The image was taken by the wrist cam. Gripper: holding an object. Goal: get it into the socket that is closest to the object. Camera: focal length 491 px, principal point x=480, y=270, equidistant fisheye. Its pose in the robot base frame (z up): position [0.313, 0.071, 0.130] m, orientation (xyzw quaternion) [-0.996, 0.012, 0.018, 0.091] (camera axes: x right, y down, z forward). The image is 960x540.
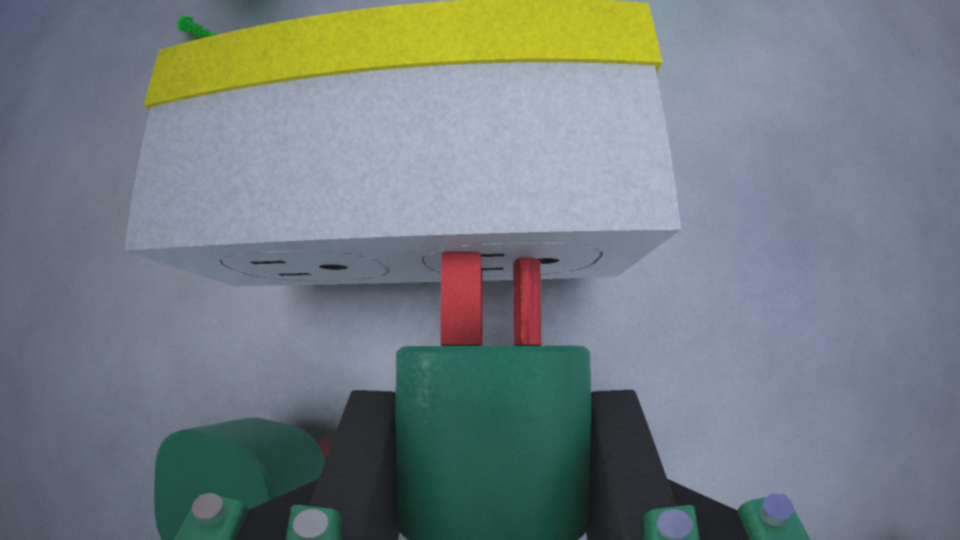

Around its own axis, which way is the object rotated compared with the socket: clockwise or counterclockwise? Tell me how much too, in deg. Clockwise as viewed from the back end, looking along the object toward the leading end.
Clockwise, 1°

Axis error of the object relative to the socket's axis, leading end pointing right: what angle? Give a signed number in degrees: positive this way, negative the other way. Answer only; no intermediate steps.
1

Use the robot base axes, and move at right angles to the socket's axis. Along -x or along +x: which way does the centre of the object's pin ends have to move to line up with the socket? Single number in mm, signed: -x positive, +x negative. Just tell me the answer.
-3.5

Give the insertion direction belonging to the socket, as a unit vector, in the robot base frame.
[0.00, 1.00, 0.00]

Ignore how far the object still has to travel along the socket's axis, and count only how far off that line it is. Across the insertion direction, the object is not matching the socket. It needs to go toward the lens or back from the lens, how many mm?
Back from the lens, 4.4 mm.

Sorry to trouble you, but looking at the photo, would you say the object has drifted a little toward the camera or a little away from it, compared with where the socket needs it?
toward

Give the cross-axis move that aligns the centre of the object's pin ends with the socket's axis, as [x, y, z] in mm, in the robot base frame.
[3.5, 0.0, -4.3]

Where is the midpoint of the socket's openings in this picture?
x=512, y=262

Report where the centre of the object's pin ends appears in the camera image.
x=493, y=259

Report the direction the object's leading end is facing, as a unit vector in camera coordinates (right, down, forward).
[0.00, -0.98, 0.18]

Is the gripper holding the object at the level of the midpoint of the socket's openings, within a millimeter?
Yes

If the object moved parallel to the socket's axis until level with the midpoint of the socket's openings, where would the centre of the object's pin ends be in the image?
x=493, y=257

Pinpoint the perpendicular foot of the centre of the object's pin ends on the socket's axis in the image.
x=512, y=263
